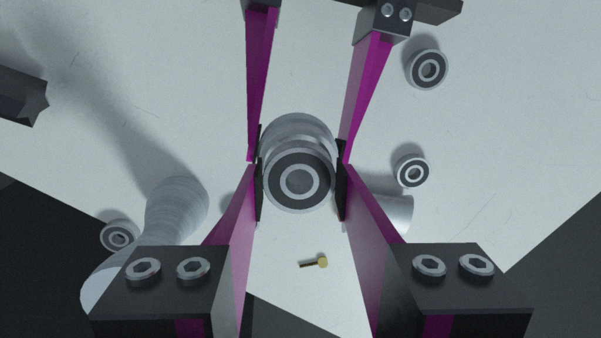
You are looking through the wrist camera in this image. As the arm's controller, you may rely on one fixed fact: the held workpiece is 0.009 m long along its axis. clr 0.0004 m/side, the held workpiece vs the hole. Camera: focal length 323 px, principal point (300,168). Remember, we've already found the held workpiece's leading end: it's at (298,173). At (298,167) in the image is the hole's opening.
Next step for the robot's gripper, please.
It's lined up and straight, so guide it straight in.
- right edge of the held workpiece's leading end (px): (333,170)
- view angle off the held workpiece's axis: 23°
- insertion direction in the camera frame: [-0.03, -0.39, 0.92]
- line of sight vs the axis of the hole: 23°
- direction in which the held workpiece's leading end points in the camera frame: [-0.03, -0.38, 0.92]
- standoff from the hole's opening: 6 mm
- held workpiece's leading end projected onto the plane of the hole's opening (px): (298,167)
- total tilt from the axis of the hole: 0°
